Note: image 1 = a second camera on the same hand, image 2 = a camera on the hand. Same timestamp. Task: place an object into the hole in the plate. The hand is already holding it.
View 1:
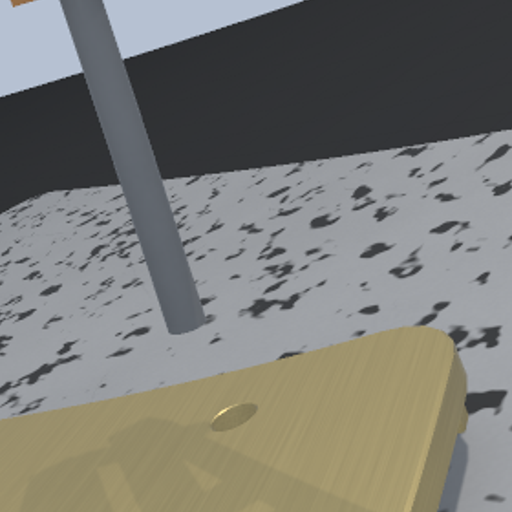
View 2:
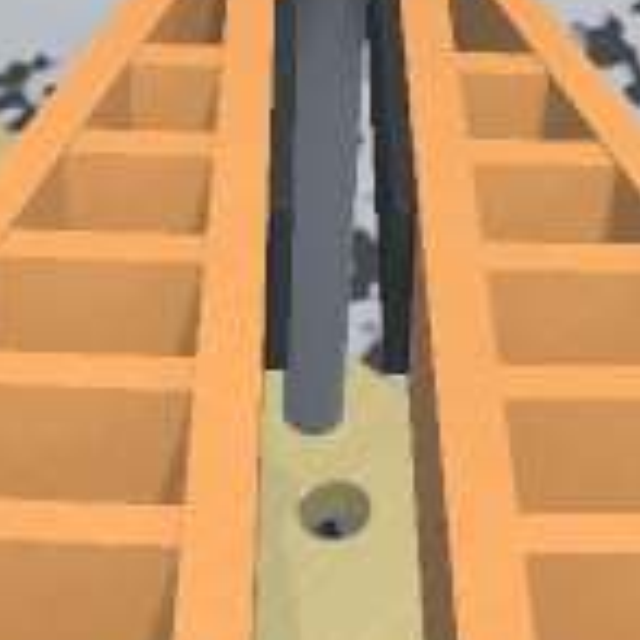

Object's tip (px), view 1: (187, 326)
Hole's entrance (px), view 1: (233, 416)
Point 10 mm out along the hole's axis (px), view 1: (196, 339)
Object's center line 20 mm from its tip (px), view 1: (129, 146)
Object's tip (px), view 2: (312, 411)
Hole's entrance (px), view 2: (334, 509)
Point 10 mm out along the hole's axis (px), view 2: (320, 426)
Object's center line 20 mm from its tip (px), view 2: (321, 220)
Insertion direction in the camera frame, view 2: [0.11, 0.74, 0.66]
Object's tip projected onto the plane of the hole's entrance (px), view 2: (330, 511)
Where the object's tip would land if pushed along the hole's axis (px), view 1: (231, 418)
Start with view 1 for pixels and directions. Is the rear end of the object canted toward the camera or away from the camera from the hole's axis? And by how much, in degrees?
1° away
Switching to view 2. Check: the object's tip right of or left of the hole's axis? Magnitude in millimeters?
0.3 mm left
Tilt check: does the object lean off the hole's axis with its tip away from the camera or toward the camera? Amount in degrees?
2° away
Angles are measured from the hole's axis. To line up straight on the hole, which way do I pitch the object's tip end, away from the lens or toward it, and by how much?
Toward the lens, 2°
